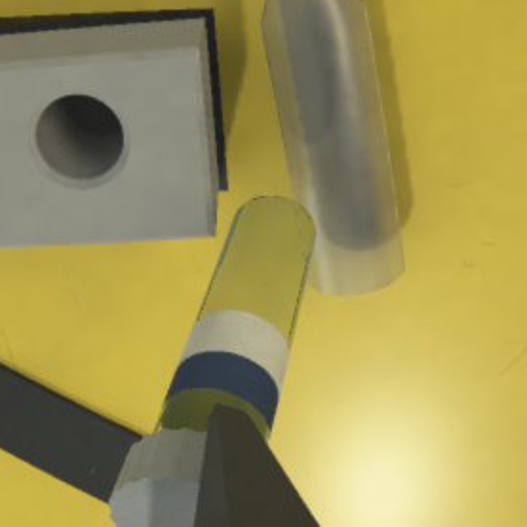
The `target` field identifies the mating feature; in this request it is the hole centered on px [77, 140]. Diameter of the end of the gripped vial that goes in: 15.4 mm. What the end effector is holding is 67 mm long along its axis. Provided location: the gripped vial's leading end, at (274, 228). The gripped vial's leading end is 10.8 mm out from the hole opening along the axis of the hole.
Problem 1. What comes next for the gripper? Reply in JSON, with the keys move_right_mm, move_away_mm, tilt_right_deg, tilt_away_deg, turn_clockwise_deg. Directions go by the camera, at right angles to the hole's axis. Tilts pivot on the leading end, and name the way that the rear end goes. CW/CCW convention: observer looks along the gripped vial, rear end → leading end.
{"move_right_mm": -38.9, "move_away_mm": -5.5, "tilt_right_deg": 9, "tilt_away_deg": -13, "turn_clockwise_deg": 0}
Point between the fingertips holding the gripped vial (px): (198, 479)
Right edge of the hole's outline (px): (122, 149)
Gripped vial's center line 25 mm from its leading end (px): (248, 316)
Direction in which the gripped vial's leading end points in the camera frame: [0.23, -0.45, 0.86]
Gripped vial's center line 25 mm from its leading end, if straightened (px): (280, 294)
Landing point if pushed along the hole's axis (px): (272, 205)
